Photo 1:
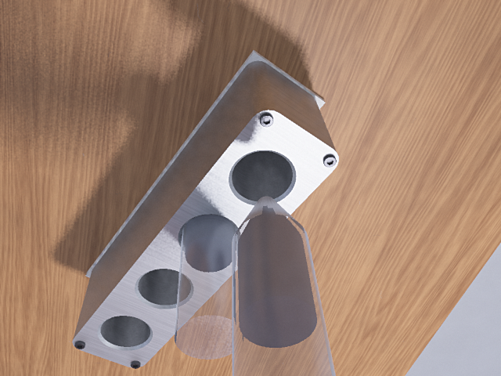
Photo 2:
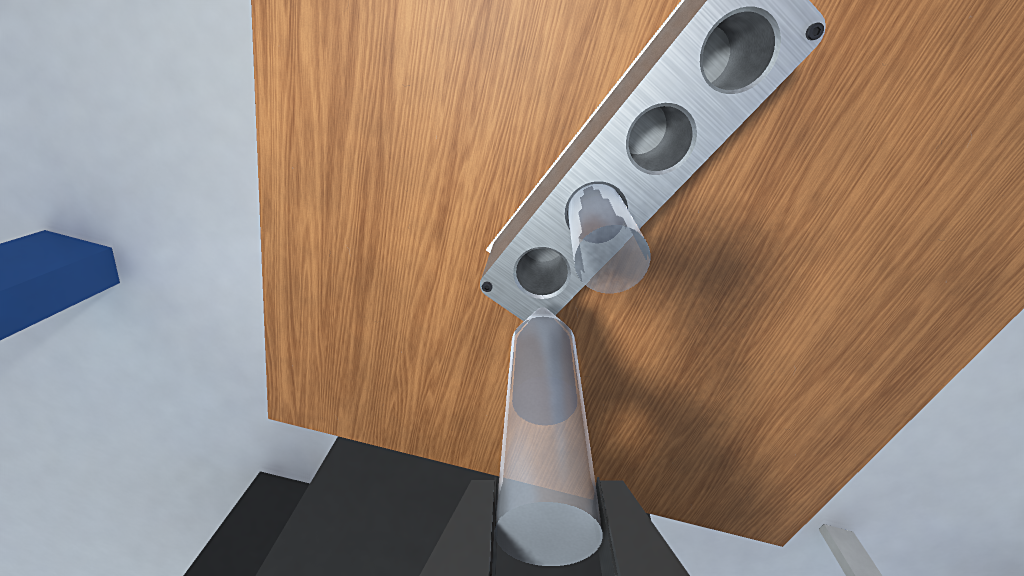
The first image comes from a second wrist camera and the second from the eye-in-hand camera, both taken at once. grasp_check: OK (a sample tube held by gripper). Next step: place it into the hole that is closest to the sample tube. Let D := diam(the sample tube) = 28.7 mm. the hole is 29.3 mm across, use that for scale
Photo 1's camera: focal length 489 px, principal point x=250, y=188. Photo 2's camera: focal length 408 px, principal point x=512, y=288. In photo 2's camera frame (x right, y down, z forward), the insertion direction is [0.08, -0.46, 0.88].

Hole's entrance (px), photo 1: x=262, y=179
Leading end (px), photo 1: x=266, y=203
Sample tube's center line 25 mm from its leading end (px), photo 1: x=270, y=243
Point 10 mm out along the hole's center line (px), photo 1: x=264, y=191
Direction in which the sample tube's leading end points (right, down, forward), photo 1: [-0.03, -0.57, 0.82]
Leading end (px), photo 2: x=542, y=313
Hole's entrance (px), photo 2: x=541, y=273
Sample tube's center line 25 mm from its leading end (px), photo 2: x=543, y=342
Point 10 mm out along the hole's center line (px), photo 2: x=541, y=281
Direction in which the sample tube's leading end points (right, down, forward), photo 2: [0.05, -0.47, 0.88]
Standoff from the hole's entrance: 29.7 mm
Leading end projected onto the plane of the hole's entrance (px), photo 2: x=543, y=286
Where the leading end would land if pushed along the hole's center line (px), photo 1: x=260, y=164

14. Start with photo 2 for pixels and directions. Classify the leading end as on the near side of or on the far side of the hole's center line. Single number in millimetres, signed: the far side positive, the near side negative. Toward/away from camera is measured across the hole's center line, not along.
8.2

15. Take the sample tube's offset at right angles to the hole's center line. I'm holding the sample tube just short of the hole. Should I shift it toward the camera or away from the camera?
I should shift it toward the camera.

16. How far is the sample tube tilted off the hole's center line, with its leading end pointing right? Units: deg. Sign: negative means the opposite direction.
-1.8

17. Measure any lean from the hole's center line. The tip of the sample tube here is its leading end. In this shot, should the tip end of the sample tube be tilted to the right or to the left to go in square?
It should be tilted to the right.

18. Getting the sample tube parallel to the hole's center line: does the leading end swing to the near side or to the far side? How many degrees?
0.8 deg to the far side

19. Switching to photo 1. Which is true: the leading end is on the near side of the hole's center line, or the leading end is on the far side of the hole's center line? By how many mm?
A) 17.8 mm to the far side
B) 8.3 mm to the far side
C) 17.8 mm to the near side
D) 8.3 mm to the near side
D

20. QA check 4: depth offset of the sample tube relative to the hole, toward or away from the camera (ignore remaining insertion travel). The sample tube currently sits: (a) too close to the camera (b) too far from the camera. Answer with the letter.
a

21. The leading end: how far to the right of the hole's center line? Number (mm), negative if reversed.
-0.1

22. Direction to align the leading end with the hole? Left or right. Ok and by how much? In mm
0.1 mm right
